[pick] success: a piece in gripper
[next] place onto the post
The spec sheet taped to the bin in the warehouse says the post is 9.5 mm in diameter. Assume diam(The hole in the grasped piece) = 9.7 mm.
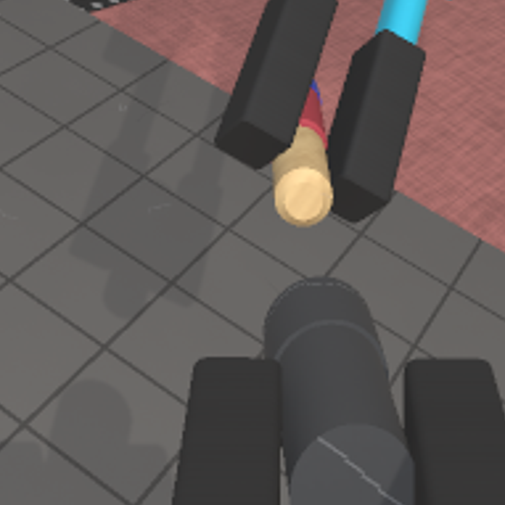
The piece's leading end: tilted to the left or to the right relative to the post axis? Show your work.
Leading end at (318, 331)
30 mm back along its center line: (349, 470)
If it were straight, that would be at (334, 477)
The difference has a component of 16.0 px to the right
At about 9.44 px/mm, that's 16.0 / 9.44 = 1.7 mm
Its rear end leans asin(1.7 / 30) = 3° that way, so its leading end points to the left
Final answer: left
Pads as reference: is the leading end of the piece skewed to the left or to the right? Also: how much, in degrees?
left, 5°
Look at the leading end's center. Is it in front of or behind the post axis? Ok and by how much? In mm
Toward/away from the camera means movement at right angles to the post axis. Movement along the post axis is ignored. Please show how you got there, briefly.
Leading end at (318, 331), post at (303, 201)
Gap along the axis ≈ 36.3 mm
Pushed straight on, it lands at (305, 215)
Its miss has a component of 14.7 px away from the viewer
Scale that way ≈ 6.19 px/mm
Offset = 14.7 / 6.19 = 2.4 mm
Final answer: behind, 2.4 mm
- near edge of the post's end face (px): (301, 182)
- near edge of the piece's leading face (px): (311, 276)
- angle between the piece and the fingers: 6°
